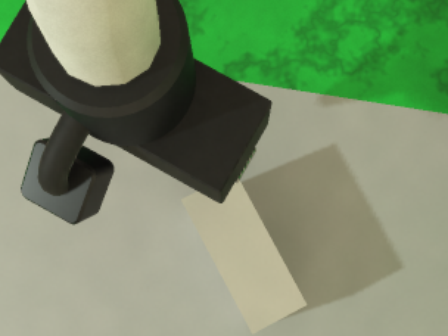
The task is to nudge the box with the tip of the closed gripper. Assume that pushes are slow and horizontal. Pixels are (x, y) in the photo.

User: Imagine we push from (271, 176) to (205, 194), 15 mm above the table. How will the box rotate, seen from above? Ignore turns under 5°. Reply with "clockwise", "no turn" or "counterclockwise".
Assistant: counterclockwise
